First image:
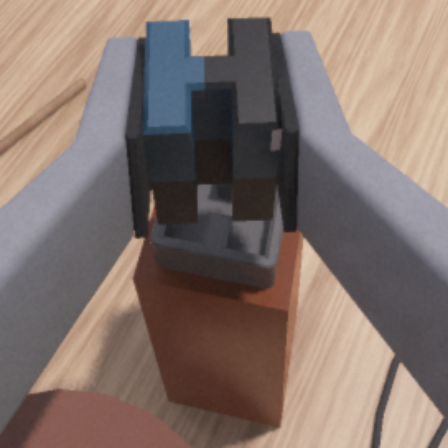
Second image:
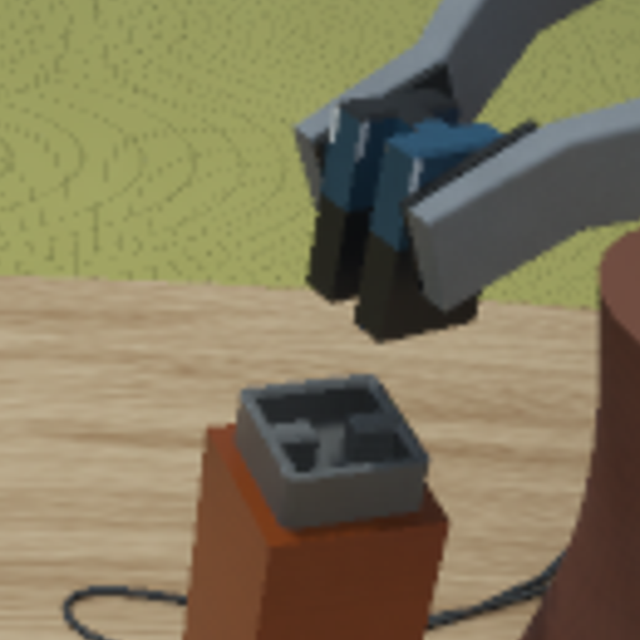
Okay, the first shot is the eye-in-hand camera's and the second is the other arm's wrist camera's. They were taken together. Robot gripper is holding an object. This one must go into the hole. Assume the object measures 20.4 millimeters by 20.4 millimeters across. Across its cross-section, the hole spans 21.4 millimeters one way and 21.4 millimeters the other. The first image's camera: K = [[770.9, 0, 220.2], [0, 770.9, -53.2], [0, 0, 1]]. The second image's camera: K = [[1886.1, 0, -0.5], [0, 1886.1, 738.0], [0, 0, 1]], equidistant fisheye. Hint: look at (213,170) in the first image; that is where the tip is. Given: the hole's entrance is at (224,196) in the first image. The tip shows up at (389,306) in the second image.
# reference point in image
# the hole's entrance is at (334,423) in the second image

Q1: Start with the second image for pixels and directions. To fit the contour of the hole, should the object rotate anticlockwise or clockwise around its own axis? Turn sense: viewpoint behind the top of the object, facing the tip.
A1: clockwise

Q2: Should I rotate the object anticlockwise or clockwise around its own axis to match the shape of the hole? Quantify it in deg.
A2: clockwise, 14 deg

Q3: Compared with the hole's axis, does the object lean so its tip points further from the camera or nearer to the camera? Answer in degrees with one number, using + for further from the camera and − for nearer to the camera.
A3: -3

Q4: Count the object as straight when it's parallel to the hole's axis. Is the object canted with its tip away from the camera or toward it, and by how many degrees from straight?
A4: Tip toward the camera, 3°

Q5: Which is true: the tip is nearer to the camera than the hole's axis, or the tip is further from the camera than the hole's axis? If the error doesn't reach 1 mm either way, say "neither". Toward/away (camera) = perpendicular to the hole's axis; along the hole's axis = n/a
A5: further

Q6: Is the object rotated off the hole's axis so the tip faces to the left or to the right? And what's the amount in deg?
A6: left, 2 deg

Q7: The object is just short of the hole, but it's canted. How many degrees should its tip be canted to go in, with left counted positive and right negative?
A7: -2°
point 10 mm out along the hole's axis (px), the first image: (222,172)
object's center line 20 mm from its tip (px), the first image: (211,117)
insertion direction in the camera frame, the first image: [0.04, 0.71, 0.71]
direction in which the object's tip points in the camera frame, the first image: [0.01, 0.67, 0.75]
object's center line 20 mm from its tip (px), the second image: (409,200)
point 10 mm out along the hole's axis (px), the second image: (341,376)
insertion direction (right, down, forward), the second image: [-0.01, 0.68, 0.73]
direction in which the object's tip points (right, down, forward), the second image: [-0.05, 0.72, 0.69]
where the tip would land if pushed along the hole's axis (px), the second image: (370,417)
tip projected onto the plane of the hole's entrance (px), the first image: (218,226)

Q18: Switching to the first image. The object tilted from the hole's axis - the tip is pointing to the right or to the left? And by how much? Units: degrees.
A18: left, 1 deg

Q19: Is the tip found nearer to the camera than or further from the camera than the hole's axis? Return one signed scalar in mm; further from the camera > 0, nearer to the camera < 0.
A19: -6.7

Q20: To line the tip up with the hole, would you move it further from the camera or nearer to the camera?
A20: further
